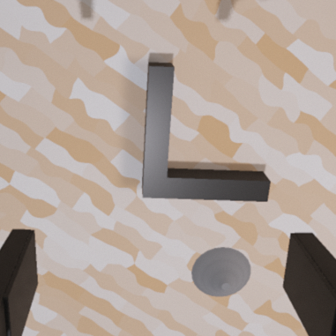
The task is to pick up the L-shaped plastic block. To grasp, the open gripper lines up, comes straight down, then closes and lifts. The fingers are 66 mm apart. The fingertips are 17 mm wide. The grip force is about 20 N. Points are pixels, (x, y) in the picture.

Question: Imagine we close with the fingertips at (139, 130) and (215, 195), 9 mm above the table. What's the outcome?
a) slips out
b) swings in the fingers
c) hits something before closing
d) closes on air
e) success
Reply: c
